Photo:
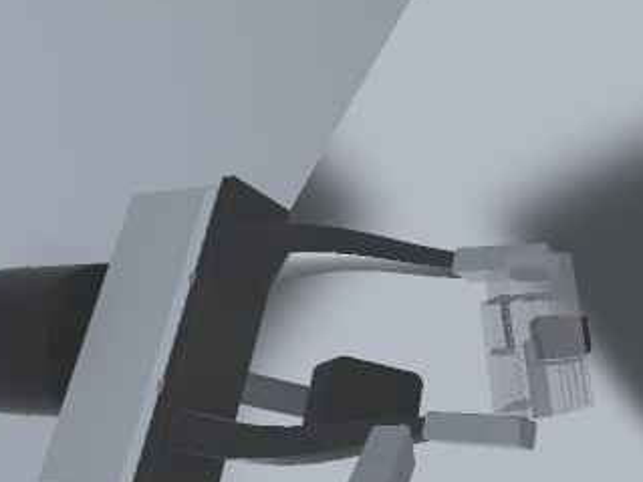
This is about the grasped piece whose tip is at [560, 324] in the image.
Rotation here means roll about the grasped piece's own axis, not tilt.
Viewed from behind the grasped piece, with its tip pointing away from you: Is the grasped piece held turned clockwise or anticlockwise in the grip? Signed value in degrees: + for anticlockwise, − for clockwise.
-17

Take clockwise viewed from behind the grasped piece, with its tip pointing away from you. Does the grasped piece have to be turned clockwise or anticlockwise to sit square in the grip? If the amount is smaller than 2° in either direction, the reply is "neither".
anticlockwise

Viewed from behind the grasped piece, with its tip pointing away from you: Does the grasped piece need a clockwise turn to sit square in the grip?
no
